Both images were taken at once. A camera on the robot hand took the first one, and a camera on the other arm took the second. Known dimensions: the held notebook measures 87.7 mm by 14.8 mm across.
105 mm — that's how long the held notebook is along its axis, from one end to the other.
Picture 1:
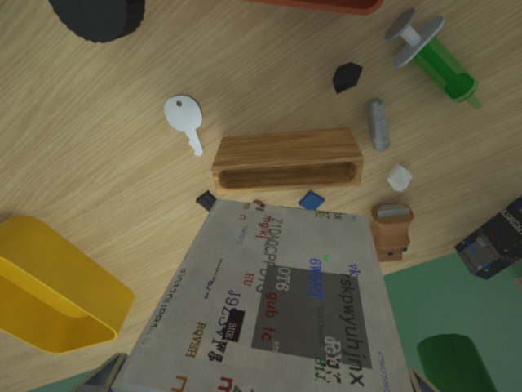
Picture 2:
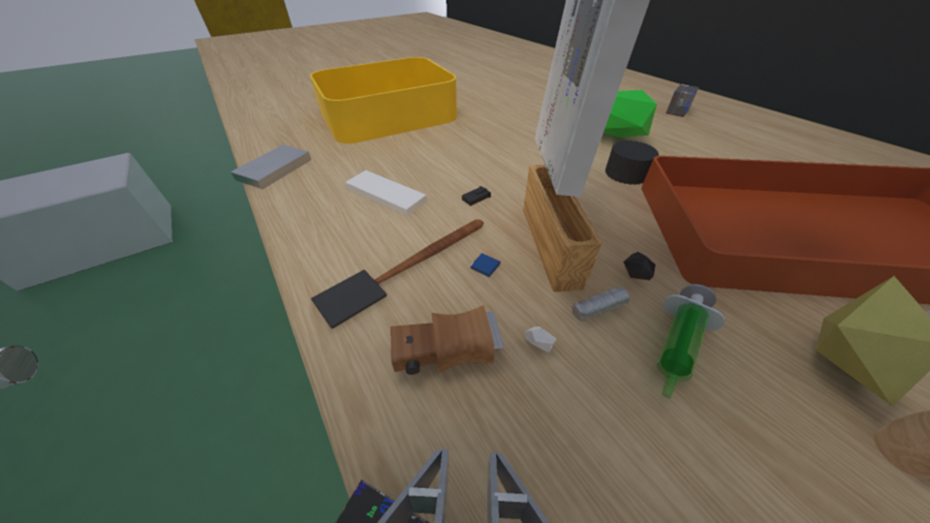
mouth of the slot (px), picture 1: [286, 176]
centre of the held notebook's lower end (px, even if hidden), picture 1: [287, 216]
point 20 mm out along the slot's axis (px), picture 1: [286, 195]
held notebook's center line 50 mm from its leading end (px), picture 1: [278, 280]
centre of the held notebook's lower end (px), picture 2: [553, 163]
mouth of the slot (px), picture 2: [560, 198]
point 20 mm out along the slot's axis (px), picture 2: [566, 172]
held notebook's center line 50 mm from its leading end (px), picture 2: [578, 73]
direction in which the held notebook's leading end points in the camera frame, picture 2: [-0.10, 0.78, 0.62]
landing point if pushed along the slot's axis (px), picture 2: [546, 199]
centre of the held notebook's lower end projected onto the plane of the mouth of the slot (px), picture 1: [286, 189]
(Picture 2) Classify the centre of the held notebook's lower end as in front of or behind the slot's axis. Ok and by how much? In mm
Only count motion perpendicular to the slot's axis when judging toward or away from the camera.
in front, 3.8 mm
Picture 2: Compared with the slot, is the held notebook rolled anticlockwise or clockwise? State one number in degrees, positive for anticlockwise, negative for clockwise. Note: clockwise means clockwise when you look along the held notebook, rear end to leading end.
-7
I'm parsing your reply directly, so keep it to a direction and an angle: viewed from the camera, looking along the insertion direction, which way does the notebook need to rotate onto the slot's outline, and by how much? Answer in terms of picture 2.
counterclockwise 7°
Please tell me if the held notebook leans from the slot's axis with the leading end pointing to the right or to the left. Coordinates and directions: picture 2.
left
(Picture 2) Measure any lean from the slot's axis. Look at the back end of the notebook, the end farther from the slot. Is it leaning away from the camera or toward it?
Away
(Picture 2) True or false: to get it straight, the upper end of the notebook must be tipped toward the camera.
True
